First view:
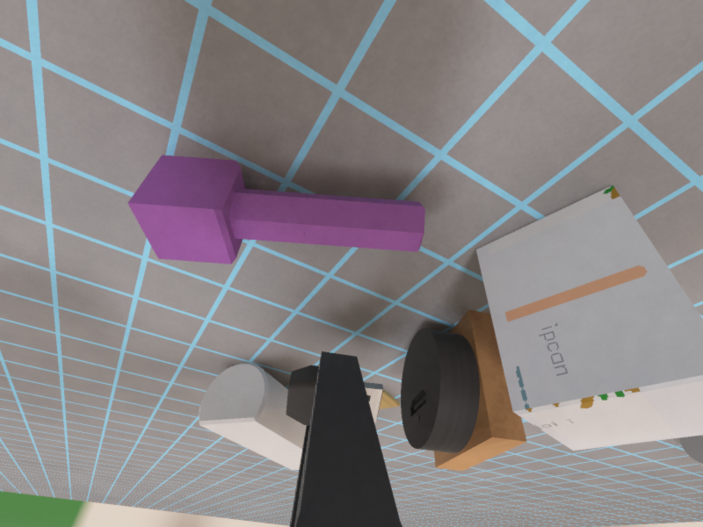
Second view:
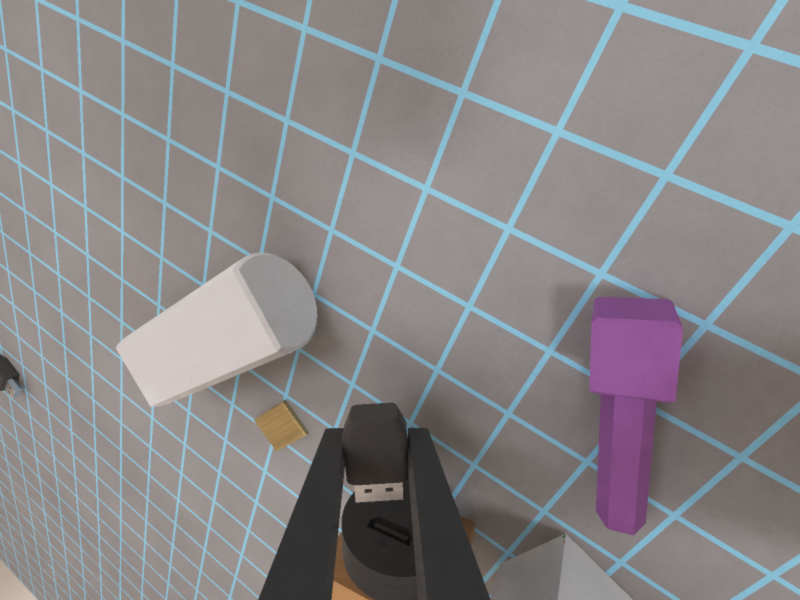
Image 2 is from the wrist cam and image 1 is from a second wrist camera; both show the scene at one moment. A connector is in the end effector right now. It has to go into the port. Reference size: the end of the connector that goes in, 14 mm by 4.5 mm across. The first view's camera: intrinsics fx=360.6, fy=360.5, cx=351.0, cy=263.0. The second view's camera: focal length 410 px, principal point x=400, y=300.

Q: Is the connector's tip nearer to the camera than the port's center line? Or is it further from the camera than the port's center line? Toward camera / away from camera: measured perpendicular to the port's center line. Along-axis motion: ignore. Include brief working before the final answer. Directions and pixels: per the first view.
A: The first view: tip at x=379, y=402, port at x=417, y=402
The second view: tip at x=379, y=495, port at x=390, y=529
Let g be the gap along the axis, d the offset away from the first view's camera, and s the offset downward in the first view
s ≈ 1.5 mm
In the first view it looks 12.4 mm out along the axis: 0.94 g + 0.33 d = 12.4
In the second view it looks -3.7 mm across the axis (right is positive): -0.69 d - 0.72 s = -3.7
Solving: g = 11.9 mm, d = 3.8 mm
So: Further
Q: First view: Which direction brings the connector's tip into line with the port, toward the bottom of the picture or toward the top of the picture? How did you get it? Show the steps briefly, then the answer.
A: Tip at x=379, y=402, port at x=417, y=402
Gap along the axis ≈ 11.8 mm
Pushed straight in, it lands at x=413, y=406
Its miss has a component of 4.9 px toward the bottom of the picture
Scale that way ≈ 3.24 px/mm
Offset = 4.9 / 3.24 = 1.5 mm
So: Up
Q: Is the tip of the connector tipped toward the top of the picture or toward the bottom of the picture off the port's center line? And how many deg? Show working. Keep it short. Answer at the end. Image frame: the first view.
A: Tip at x=379, y=402
20 mm back along its center line: x=318, y=395
If it were straight, that would be at x=319, y=394
The difference has a component of 1.8 px toward the bottom of the picture
At about 3.29 px/mm, that's 1.8 / 3.29 = 0.5 mm
Its tail end leans asin(0.5 / 20) = 1° that way, so its tip points toward the top of the picture
So: Up, 1 degree
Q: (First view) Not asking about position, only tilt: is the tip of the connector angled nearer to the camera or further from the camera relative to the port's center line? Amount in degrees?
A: Nearer, 4 degrees
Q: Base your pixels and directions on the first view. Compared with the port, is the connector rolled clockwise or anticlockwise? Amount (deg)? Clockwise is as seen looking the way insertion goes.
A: Anticlockwise, 28 degrees
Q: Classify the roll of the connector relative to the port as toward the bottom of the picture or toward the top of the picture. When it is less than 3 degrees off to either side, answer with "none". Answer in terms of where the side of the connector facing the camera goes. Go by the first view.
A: Up
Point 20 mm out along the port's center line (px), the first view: x=357, y=394
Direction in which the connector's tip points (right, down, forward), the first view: [0.99, 0.12, 0.06]
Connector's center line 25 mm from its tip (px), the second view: x=374, y=425
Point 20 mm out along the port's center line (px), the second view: x=392, y=479
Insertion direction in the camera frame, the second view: [-0.03, 0.93, 0.37]
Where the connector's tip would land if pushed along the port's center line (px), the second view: x=379, y=524
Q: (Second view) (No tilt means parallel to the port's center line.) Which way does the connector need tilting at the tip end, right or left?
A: Left
